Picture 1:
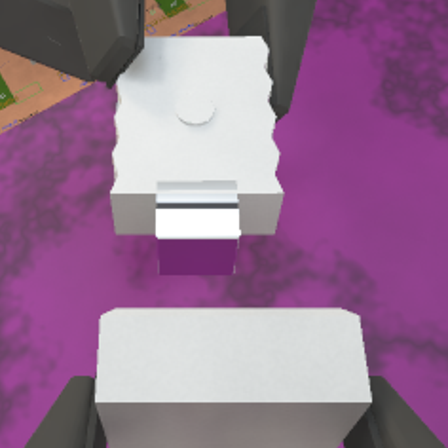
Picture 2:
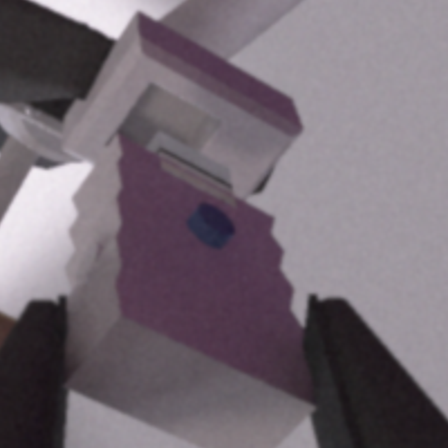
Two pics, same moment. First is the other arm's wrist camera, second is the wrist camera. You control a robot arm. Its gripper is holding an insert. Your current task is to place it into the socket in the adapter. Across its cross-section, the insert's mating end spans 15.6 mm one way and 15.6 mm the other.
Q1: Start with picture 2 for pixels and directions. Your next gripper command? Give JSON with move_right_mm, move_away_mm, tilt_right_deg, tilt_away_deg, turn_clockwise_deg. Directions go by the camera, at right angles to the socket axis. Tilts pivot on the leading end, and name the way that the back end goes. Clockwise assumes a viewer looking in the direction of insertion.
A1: {"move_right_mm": -0.6, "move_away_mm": 0.6, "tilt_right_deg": 0, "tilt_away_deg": 0, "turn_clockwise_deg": 0}

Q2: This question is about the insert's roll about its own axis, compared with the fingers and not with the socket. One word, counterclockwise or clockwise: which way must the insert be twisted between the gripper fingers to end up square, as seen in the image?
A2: counterclockwise
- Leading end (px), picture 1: x=197, y=258
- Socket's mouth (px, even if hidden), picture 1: x=197, y=339
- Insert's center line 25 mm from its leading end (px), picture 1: x=194, y=154
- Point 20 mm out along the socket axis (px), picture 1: x=196, y=242
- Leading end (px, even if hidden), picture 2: x=171, y=177
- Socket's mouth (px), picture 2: x=164, y=134
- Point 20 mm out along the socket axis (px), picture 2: x=169, y=189
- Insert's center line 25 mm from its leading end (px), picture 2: x=178, y=262
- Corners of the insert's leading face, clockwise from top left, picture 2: x=159, y=130, x=225, y=166, x=182, y=221, x=117, y=187
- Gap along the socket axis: 16.9 mm
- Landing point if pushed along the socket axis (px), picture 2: x=167, y=131
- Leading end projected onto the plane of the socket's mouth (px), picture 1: x=198, y=341
